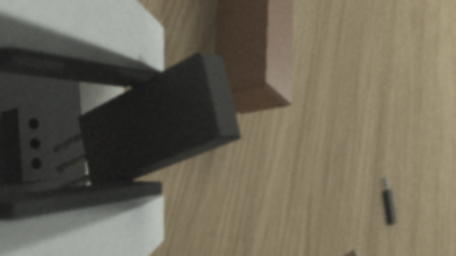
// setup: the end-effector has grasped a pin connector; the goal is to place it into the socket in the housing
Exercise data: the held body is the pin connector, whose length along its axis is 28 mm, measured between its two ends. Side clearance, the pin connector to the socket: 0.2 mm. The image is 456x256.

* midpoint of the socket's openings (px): (35, 143)
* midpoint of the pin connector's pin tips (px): (59, 169)
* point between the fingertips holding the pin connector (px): (143, 133)
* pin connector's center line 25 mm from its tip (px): (199, 104)
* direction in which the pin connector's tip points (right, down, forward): [-0.66, 0.29, 0.69]
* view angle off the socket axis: 33.1 degrees
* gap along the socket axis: 1.8 mm
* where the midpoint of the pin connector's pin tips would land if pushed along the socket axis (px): (51, 170)
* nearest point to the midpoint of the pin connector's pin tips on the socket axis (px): (42, 142)
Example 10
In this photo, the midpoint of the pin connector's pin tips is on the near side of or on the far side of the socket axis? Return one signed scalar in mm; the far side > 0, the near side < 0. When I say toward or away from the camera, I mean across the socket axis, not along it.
1.6
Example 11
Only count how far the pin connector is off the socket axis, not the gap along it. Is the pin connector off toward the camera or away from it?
away
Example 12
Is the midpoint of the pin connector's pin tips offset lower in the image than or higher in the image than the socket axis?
lower
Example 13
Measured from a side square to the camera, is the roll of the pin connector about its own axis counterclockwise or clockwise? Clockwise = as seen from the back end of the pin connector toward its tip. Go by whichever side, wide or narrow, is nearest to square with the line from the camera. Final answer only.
clockwise
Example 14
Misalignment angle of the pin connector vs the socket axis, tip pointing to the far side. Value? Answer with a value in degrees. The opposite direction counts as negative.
-1.3
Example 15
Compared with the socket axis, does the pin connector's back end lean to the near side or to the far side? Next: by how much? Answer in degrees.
far side, 1.3 degrees
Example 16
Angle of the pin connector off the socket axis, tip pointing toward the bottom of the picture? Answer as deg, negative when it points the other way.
9.3
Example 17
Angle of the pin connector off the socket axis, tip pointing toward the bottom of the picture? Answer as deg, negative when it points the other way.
9.3
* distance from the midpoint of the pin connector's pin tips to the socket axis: 4.1 mm
